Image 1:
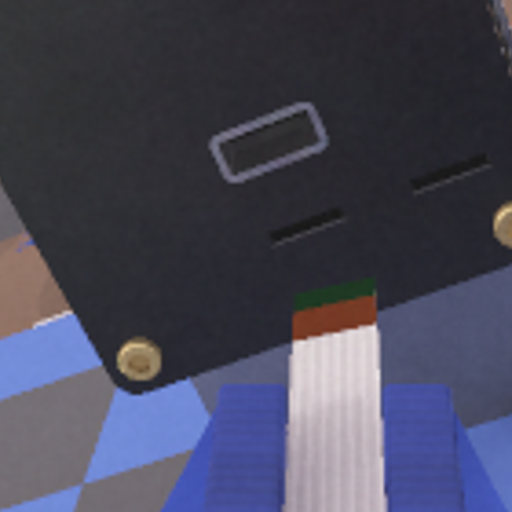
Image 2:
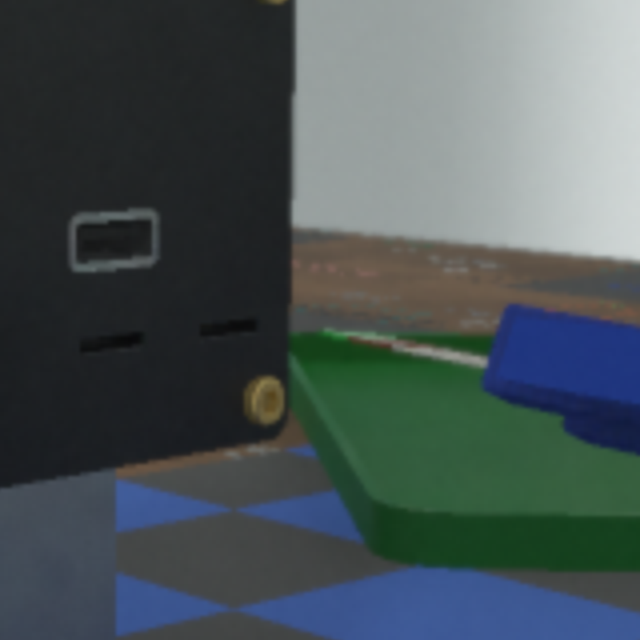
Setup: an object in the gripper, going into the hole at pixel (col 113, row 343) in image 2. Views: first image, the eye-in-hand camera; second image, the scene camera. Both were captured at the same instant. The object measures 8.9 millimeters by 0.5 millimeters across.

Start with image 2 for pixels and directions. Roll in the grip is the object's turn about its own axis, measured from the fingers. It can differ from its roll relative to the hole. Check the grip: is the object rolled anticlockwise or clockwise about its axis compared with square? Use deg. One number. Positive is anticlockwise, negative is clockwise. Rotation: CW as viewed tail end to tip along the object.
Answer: 14
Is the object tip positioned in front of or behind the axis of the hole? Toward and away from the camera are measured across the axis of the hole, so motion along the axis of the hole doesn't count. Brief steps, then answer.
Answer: Image 2: tip at (345,333), hole at (113,343)
Image 1: tip at (334,287), hole at (306,226)
Let g be the gap along the axis, d the offset away from image 2's camera, and s the offset downward in image 2
s ≈ -5.2 mm
In image 2 it looks 24.6 mm out along the axis: 0.7 g + 0.72 d + 0.01 s = 24.6
In image 1 it looks 3.7 mm across the axis (right is positive): 0.96 d + 0.28 s = 3.7
Solving: g = 29.7 mm, d = 5.4 mm
Answer: behind
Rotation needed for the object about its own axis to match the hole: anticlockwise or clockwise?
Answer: anticlockwise
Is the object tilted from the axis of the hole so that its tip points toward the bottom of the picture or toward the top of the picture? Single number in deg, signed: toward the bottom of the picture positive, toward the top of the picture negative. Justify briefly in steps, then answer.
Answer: Tip at (345,333)
10 mm back along its center line: (418,349)
If it were straight, that would be at (418,344)
The difference has a component of 4.4 px toward the bottom of the picture
At about 9.51 px/mm, that's 4.4 / 9.51 = 0.5 mm
Its tail end leans asin(0.5 / 10) = 3° that way, so its tip points toward the top of the picture
Answer: -3
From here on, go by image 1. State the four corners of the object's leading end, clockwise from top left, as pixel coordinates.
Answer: (294,294), (374,276), (375,280), (295,297)
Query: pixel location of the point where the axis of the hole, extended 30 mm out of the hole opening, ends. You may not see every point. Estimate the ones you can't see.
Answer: (296,336)
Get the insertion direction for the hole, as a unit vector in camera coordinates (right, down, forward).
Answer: [0.02, -0.52, 0.86]
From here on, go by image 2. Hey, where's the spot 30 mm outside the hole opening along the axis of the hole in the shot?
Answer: (306,376)
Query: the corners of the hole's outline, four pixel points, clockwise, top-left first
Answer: (82,341), (144,333), (144,346), (82,353)
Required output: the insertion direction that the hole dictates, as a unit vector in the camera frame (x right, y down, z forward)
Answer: [-0.63, -0.08, 0.77]
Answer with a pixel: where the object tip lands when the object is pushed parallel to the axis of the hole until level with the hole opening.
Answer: (152,305)
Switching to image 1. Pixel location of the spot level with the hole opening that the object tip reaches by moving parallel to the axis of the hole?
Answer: (339,182)
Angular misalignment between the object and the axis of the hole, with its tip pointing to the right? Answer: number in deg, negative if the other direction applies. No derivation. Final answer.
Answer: -1
